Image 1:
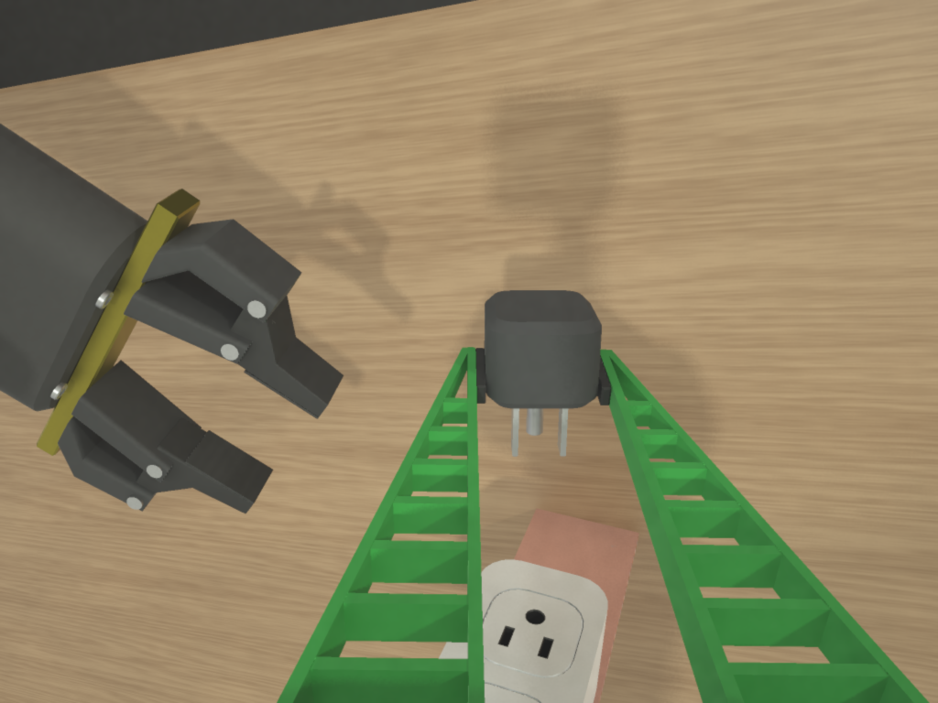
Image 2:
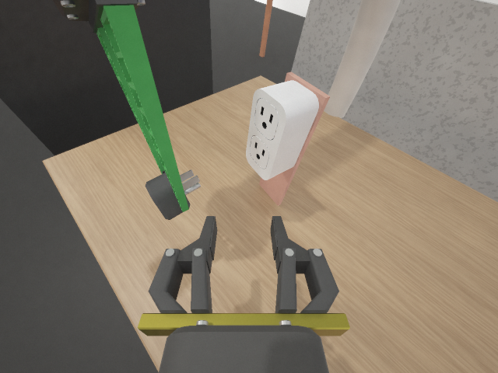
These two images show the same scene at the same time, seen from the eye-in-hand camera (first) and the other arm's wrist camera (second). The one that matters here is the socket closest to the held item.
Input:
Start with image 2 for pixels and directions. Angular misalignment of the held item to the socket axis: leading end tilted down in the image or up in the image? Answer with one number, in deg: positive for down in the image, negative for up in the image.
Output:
-5

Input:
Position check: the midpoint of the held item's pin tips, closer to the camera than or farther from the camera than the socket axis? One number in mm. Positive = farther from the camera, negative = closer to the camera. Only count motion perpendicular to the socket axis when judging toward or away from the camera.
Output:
-2.6

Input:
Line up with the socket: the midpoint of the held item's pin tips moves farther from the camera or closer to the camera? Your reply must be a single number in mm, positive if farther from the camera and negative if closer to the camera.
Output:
2.6

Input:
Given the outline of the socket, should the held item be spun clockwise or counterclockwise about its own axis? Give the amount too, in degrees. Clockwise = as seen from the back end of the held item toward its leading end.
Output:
clockwise, 20°

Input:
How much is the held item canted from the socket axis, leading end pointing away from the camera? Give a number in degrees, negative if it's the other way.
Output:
-2
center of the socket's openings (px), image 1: (530, 629)
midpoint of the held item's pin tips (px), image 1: (536, 442)
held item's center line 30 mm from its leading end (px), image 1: (539, 340)
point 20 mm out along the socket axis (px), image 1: (534, 582)
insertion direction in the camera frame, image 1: [-0.02, 0.90, 0.44]
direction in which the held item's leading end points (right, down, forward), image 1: [0.00, 0.94, 0.35]
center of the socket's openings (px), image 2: (258, 152)
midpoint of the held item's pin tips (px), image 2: (197, 179)
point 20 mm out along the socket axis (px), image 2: (243, 159)
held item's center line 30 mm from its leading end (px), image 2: (166, 196)
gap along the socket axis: 71.5 mm
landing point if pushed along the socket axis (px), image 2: (260, 152)
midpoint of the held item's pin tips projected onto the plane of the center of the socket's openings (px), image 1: (522, 631)
